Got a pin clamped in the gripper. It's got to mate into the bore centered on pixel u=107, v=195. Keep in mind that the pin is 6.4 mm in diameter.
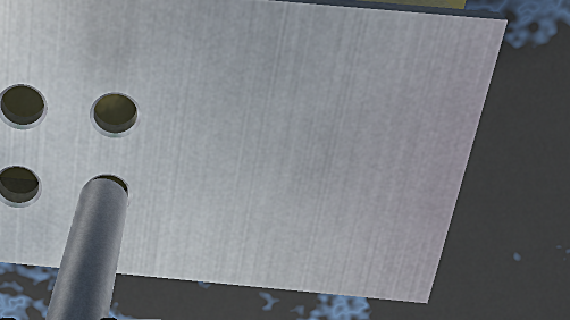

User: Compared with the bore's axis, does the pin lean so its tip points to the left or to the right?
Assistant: Right
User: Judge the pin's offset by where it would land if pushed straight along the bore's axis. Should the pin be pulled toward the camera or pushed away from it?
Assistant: pushed
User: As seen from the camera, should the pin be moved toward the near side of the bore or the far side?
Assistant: far
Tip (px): [103, 199]
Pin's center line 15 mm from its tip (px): [86, 274]
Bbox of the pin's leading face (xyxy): [79, 178, 128, 220]
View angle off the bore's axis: 33 deg
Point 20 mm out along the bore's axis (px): [105, 277]
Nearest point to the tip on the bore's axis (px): [105, 284]
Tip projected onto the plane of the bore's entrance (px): [105, 120]
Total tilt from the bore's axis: 6 deg
